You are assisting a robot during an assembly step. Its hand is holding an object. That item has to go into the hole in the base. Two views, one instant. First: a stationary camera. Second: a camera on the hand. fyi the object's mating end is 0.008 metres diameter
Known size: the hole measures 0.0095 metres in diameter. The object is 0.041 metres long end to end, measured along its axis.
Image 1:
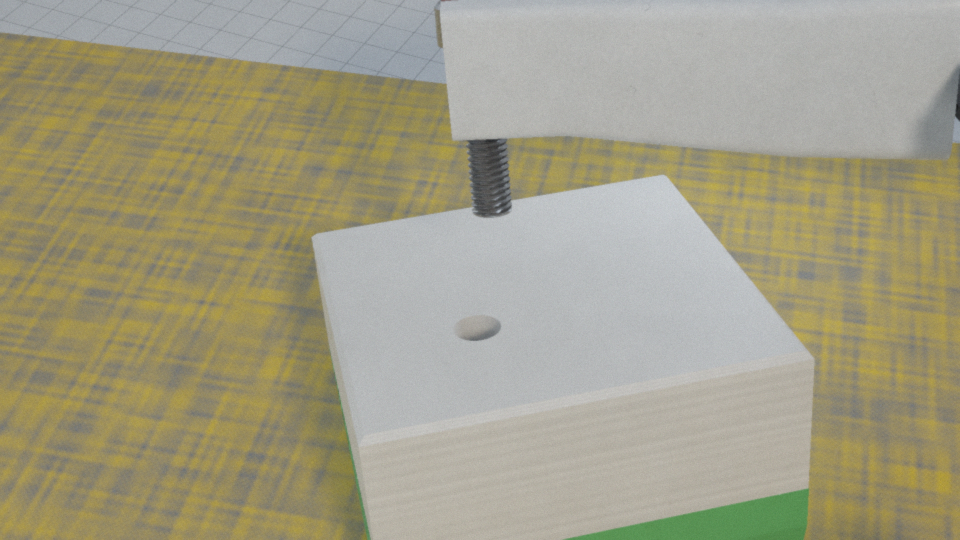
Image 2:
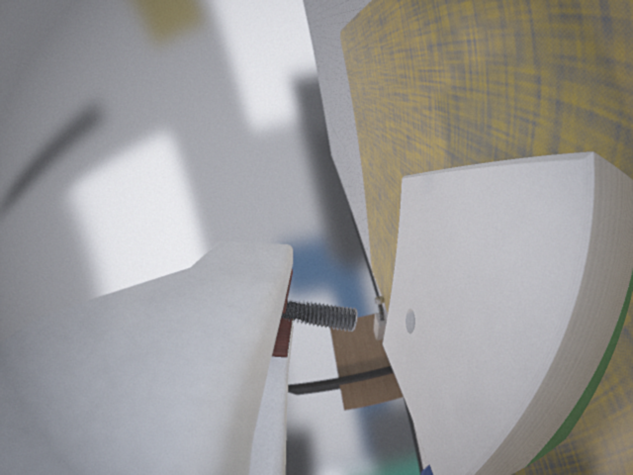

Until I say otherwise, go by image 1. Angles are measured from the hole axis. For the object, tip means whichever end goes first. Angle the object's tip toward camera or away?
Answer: away
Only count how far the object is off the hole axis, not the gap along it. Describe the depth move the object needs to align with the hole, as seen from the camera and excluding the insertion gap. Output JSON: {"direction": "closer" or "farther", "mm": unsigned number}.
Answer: {"direction": "closer", "mm": 5.3}
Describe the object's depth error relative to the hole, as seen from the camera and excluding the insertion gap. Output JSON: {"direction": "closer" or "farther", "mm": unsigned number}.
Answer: {"direction": "farther", "mm": 5.3}
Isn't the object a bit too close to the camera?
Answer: No
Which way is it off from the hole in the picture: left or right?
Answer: Right
